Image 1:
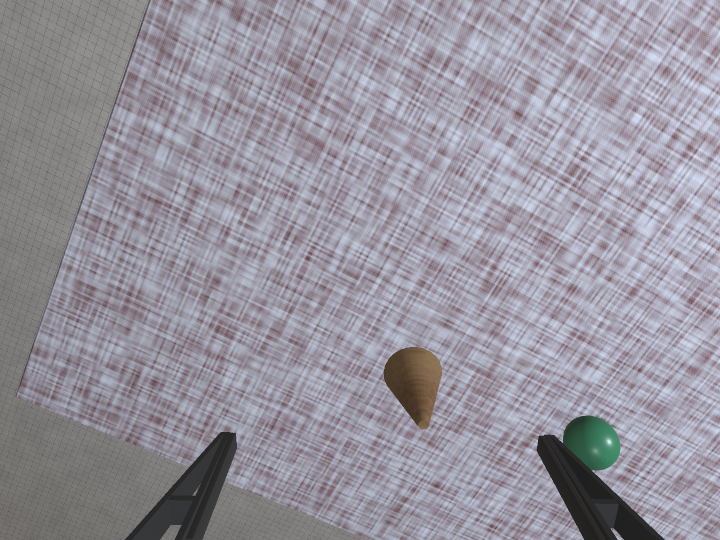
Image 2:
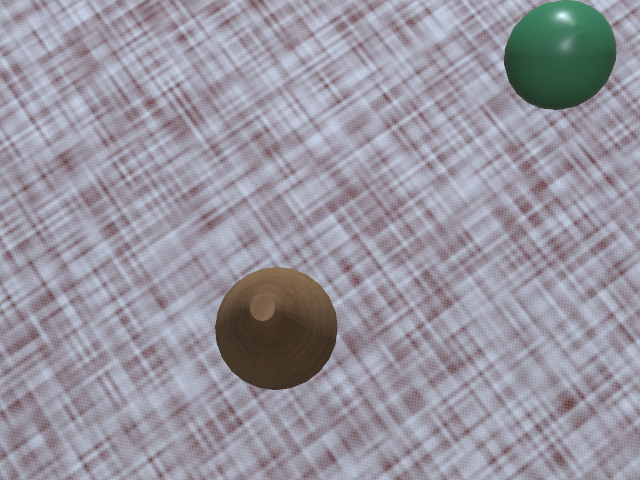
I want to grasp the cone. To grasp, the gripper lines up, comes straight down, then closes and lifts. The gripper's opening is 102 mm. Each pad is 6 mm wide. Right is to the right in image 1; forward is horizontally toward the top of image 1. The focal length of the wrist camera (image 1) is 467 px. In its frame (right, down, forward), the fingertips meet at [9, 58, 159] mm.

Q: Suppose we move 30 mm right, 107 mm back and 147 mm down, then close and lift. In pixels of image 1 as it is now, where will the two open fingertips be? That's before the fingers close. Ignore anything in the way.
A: [343, 433] and [487, 434]

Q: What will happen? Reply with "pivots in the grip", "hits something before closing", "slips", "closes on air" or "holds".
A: closes on air
